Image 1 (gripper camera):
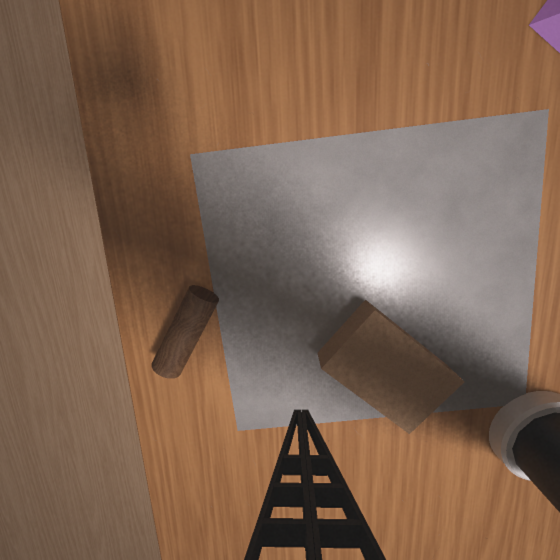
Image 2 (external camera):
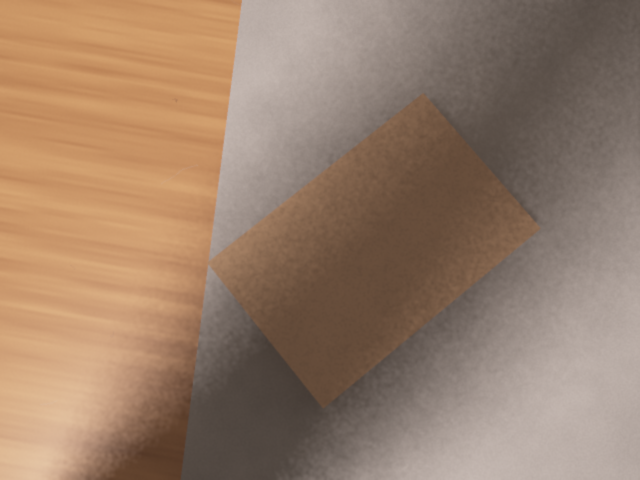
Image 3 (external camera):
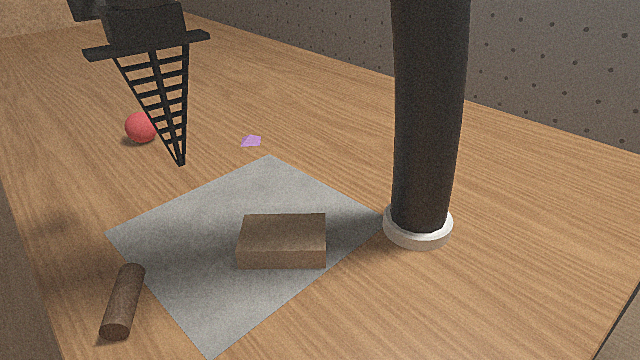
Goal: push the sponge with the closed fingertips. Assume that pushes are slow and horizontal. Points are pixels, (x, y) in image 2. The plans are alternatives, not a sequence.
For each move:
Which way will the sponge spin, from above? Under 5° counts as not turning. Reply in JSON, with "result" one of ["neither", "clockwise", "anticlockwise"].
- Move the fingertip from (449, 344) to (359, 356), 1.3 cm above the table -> {"result": "clockwise"}
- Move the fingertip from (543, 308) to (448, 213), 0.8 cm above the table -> {"result": "anticlockwise"}
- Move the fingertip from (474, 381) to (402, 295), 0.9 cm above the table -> {"result": "neither"}
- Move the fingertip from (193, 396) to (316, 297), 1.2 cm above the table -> {"result": "neither"}
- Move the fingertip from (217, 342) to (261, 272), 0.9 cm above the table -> {"result": "clockwise"}
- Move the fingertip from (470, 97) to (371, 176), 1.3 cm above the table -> {"result": "anticlockwise"}
